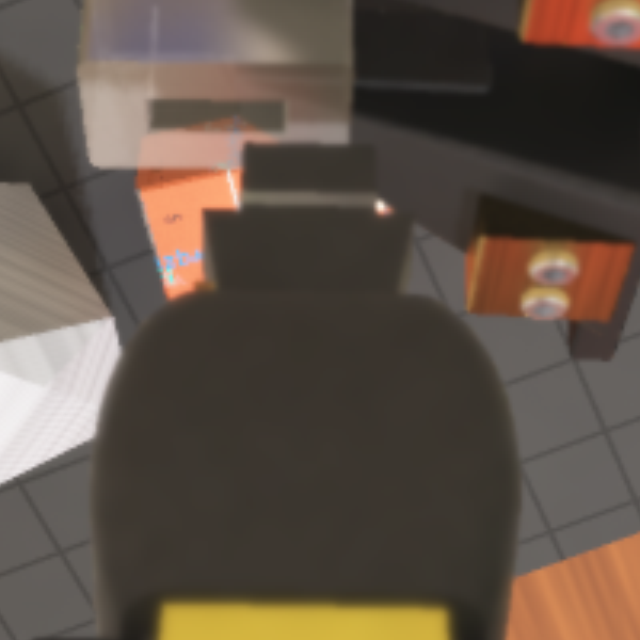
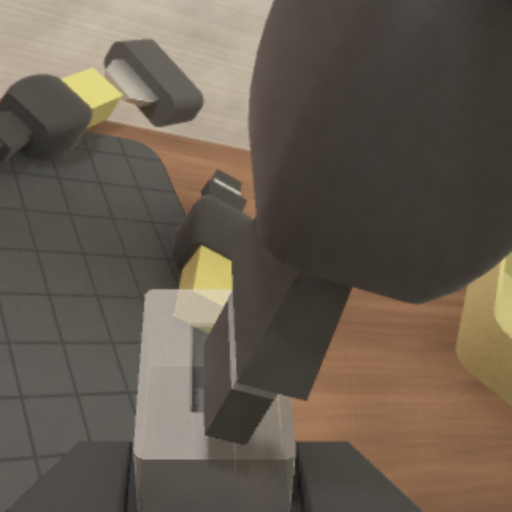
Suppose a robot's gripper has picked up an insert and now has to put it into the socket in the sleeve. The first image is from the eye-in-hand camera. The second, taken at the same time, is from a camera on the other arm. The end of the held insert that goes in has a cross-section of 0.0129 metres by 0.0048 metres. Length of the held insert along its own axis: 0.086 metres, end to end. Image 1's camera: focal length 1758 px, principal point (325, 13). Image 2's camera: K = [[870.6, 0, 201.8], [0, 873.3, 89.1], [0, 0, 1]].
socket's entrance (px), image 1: (216, 117)
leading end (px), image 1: (308, 161)
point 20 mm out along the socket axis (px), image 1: (211, 293)
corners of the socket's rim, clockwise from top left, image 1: (147, 101), (284, 102), (284, 133), (150, 132)
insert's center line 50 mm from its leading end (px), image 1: (303, 559)
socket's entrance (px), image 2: (213, 365)
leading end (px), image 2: (222, 394)
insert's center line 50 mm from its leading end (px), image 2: (432, 26)
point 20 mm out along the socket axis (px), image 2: (214, 246)
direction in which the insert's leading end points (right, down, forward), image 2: [-0.36, 0.81, 0.47]
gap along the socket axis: 5.8 mm
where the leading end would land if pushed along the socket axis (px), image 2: (221, 427)
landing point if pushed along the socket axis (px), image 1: (308, 113)
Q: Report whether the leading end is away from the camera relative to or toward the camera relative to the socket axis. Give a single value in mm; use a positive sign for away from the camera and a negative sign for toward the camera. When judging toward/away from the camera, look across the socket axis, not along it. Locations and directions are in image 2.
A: -9.1
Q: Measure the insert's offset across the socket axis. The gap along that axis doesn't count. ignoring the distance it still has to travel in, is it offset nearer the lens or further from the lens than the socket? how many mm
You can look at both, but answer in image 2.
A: nearer the lens, 9.1 mm
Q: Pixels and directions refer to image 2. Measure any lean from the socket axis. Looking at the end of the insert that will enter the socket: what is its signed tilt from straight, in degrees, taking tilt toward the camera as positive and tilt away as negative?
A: 1.9°
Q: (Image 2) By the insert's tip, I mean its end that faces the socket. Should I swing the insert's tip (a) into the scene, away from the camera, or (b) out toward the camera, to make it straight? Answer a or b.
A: a
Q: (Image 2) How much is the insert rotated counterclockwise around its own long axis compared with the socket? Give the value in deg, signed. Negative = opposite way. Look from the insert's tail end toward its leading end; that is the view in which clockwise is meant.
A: 0.0
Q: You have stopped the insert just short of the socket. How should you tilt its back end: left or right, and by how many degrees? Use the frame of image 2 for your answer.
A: Left, 20.8°
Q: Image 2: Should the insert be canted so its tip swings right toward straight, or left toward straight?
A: Right
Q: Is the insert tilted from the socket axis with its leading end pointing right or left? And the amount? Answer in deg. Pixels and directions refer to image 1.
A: right, 1.3°
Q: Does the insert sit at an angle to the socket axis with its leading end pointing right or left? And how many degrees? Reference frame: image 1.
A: right, 1.3°
